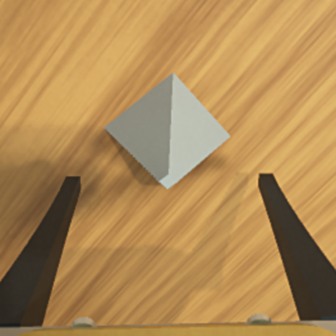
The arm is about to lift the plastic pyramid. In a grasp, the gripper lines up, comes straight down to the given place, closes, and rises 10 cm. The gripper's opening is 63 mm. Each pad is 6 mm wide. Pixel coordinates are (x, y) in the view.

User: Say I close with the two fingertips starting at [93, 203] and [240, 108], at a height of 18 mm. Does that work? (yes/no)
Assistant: yes
